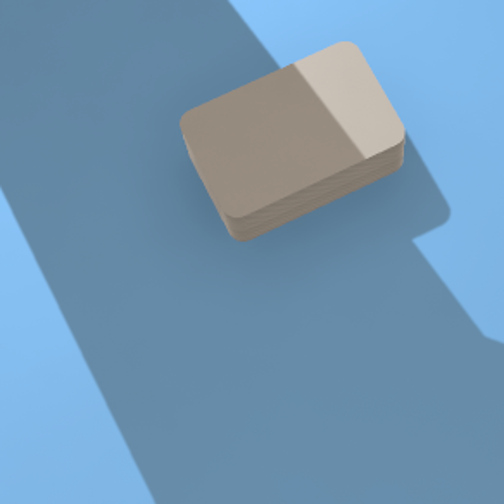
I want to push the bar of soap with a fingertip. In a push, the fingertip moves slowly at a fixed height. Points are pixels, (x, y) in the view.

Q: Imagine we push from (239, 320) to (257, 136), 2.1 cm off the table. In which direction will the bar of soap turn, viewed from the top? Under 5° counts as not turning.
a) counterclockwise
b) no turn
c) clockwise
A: c
